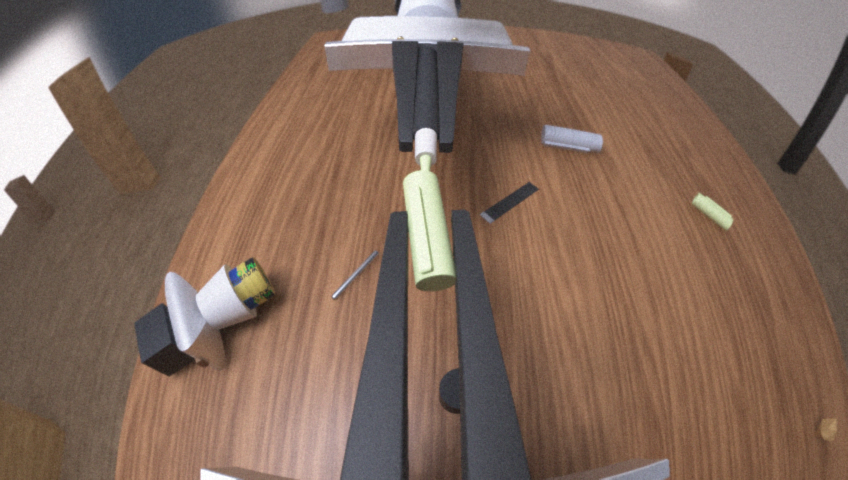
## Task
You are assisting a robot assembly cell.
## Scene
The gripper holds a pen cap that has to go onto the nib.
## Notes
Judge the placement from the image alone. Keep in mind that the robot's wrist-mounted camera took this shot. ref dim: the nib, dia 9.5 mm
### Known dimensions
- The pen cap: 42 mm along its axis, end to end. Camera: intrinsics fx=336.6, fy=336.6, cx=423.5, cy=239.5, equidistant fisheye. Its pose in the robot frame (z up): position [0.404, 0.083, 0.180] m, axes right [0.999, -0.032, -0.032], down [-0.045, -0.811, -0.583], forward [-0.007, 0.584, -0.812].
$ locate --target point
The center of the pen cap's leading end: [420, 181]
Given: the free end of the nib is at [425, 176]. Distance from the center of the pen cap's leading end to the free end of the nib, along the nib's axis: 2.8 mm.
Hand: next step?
Tilt the pen cap's tail end 8° left and 2° closer to the camera, pivoting on its leading end. Shift the pen cap 1.9 mm right. Then push it straight on.
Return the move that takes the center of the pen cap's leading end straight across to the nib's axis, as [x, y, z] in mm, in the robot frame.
[1.9, -0.1, -0.1]
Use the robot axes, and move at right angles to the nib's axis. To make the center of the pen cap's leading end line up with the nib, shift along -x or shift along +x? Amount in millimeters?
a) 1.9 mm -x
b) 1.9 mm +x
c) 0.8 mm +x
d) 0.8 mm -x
b
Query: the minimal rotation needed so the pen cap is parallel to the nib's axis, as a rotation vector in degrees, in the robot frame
[-3, 1, -8]
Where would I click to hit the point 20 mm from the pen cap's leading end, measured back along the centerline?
[427, 225]
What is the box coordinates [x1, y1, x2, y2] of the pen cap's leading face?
[403, 169, 437, 192]
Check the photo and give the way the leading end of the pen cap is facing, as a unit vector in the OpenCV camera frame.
[-0.13, -0.86, 0.50]
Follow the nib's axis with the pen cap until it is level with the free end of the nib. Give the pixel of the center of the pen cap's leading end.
[420, 176]
